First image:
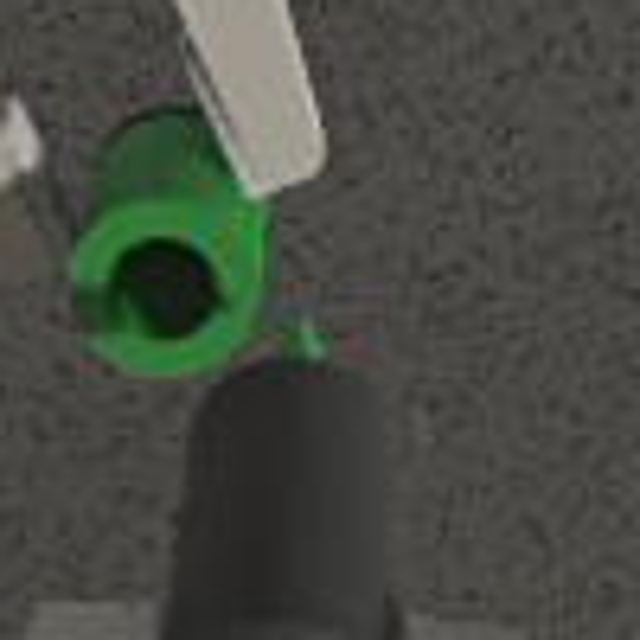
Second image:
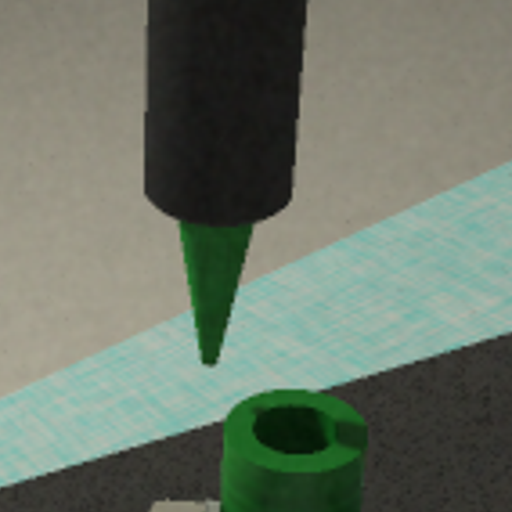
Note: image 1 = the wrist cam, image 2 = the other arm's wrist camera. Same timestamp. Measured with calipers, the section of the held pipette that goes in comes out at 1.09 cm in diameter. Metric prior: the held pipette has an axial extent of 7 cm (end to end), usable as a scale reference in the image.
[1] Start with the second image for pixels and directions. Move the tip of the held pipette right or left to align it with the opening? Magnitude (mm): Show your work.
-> Tip at [209, 362], opening at [295, 429]
Gap along the axis ≈ 5.6 mm
Pushed straight in, it lands at [208, 397]
Its miss has a component of 88.3 px left
Scale that way ≈ 7.52 px/mm
Offset = 88.3 / 7.52 = 11.7 mm
So: 11.7 mm right
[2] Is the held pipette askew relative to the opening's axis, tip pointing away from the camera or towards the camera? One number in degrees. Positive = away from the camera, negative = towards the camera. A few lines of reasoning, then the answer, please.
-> Tip at [209, 362]
30 mm back along its center line: [219, 153]
If it were straight, that would be at [213, 156]
The difference has a component of 3.4 px away from the camera
At about 3.54 px/mm, that's 3.4 / 3.54 = 1.0 mm
Its back end leans asin(1.0 / 30) = 2° that way, so its tip points towards the camera
So: -2
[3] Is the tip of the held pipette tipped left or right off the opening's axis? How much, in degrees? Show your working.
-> Tip at [209, 362]
30 mm back along its center line: [219, 153]
If it were straight, that would be at [213, 156]
The difference has a component of 5.4 px right
At about 8.17 px/mm, that's 5.4 / 8.17 = 0.7 mm
Its back end leans asin(0.7 / 30) = 1° that way, so its tip points left
So: 1° left
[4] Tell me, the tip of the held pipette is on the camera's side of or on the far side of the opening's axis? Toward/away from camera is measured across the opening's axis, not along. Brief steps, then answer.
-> The second image: tip at [209, 362], opening at [295, 429]
The first image: tip at [298, 325], opening at [162, 290]
Let g be the gap along the axis, d the offset away from the second image's camera, and s the offset to the right in the second image
s ≈ -11.7 mm
In the second image it looks 8.1 mm out along the axis: 0.81 g + 0.58 d + 0.02 s = 8.1
In the first image it looks 13.4 mm across the axis (right is positive): 0.54 d - 0.84 s = 13.4
Solving: g = 5.6 mm, d = 6.6 mm
So: far side
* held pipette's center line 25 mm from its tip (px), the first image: [291, 448]
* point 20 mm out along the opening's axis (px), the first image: [149, 374]
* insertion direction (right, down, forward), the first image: [0.11, -0.42, 0.90]
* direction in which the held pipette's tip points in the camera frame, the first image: [0.11, -0.45, 0.89]
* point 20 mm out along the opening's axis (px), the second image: [303, 298]
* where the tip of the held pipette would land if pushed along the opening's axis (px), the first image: [299, 303]
